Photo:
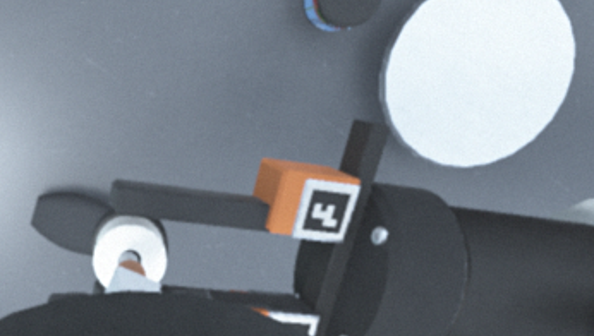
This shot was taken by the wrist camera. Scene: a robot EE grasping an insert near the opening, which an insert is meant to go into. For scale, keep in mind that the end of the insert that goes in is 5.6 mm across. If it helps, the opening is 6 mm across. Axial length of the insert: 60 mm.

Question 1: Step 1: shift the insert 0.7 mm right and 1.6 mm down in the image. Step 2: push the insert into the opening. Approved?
Yes. It's already straight, so go ahead.
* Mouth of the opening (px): (129, 261)
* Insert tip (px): (127, 261)
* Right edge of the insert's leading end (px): (138, 261)
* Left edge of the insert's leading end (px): (116, 261)
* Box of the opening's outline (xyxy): [118, 250, 140, 271]
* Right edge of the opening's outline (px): (140, 261)
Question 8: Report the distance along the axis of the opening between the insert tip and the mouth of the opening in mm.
Can't tell exactly from nearly end-on: probably 0 to 18 mm. A look from the side would settle it.
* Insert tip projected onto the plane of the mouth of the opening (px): (127, 255)
